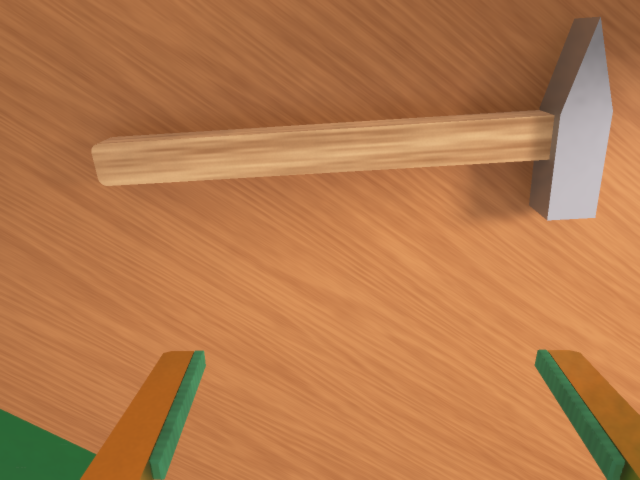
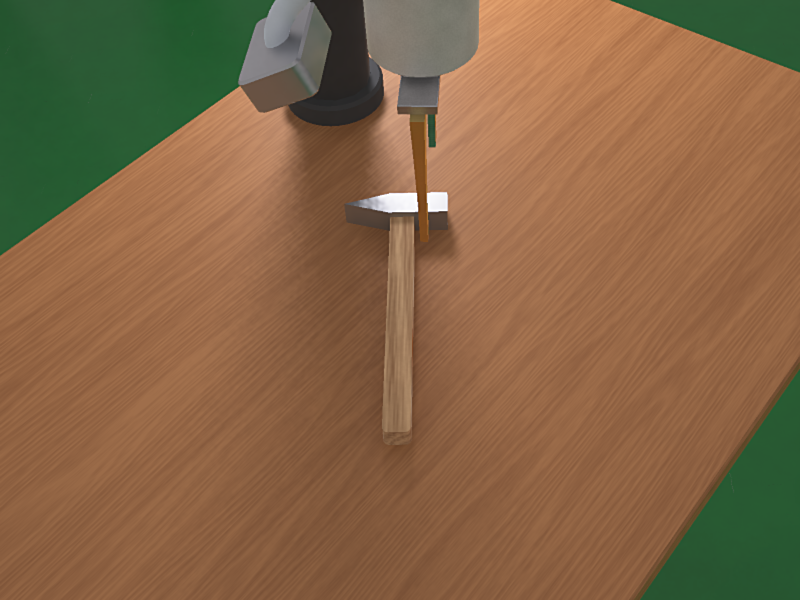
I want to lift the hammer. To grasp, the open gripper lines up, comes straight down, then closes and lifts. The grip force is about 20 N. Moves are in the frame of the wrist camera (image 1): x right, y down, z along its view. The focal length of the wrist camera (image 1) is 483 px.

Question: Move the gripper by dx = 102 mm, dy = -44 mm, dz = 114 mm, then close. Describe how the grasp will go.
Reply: It's held firmly, and lifts cleanly.

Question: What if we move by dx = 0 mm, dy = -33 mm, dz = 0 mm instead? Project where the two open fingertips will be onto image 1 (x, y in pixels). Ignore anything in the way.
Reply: (205, 218) and (535, 216)
